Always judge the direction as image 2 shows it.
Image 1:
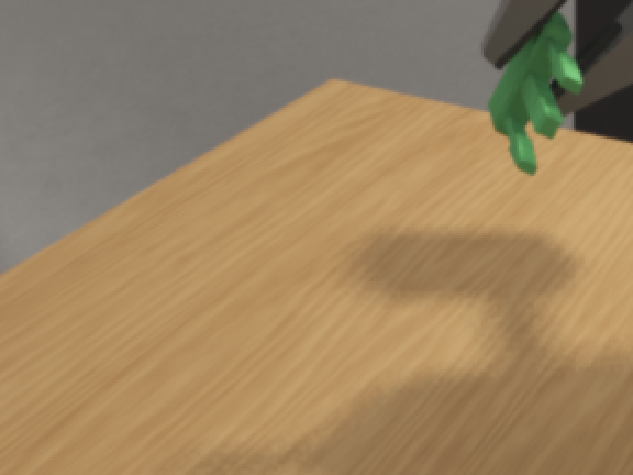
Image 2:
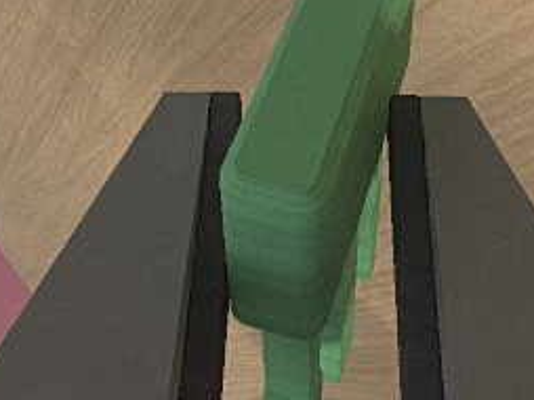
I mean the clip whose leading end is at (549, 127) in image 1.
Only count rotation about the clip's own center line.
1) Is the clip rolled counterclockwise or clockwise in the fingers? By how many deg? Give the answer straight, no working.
16° clockwise
